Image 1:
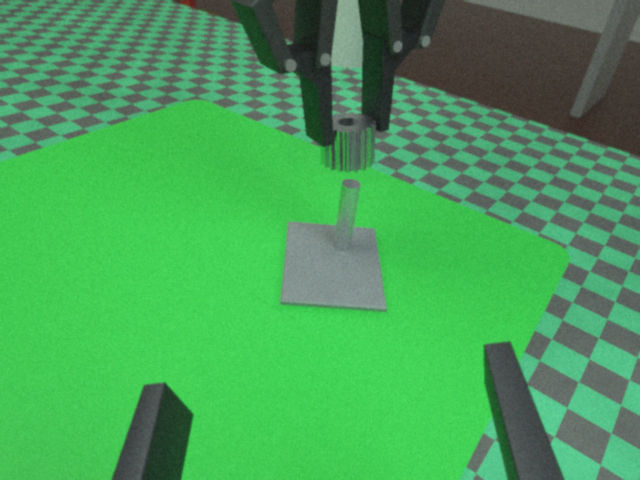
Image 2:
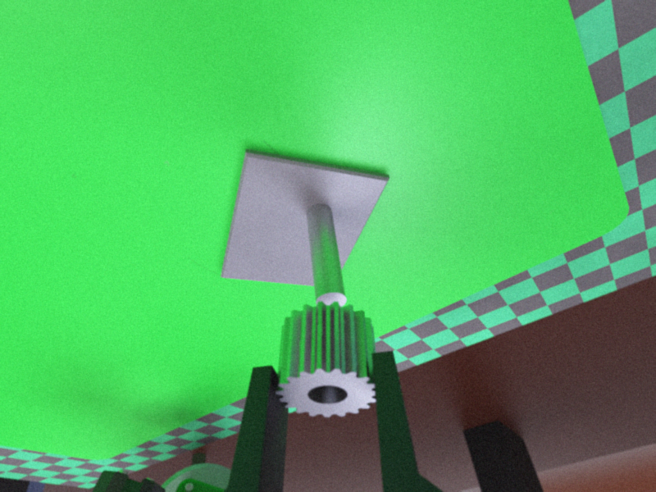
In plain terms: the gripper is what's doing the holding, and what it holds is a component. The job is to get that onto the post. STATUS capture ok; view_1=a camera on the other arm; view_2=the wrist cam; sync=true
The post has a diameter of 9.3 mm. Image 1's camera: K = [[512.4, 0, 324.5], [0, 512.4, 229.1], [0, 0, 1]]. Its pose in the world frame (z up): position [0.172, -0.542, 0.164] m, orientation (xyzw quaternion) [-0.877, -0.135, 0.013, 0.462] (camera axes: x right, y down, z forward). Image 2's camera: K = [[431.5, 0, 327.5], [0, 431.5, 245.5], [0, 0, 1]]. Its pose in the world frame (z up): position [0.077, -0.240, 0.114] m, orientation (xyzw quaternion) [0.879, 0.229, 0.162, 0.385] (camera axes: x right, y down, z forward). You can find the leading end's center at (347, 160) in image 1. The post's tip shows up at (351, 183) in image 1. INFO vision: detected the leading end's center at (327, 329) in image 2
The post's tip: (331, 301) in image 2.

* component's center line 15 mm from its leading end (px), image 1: (347, 130)
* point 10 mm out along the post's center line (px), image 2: (335, 330)
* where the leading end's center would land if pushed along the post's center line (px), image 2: (323, 296)
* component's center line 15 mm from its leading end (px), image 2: (327, 378)

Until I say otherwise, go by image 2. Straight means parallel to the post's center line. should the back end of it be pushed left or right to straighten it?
right

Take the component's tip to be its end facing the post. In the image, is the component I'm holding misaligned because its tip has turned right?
Yes
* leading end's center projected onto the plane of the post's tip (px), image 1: (345, 180)

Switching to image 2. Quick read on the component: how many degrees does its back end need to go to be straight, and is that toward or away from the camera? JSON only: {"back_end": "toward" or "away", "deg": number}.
{"back_end": "away", "deg": 4.8}
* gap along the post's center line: 11.0 mm

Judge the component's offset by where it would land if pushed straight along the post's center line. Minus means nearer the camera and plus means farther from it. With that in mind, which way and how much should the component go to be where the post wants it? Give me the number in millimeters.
+3.1 mm

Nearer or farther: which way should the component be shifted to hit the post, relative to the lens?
Farther
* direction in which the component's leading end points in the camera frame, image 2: [0.00, -0.71, 0.71]
